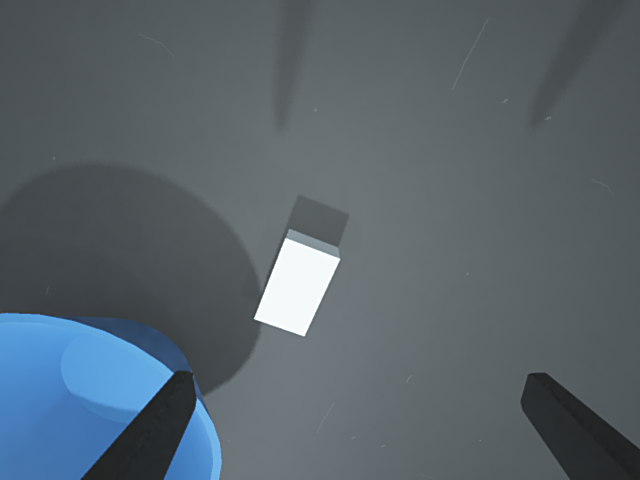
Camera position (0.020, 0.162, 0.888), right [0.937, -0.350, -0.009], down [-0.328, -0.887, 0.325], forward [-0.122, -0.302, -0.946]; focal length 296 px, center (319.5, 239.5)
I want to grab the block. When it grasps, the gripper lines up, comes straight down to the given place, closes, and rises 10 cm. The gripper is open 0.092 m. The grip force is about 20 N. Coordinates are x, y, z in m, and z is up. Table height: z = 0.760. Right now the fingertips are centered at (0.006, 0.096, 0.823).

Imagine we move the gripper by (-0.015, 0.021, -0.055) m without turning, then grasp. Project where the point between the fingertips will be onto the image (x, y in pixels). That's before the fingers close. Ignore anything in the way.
(297, 261)

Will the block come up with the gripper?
Yes
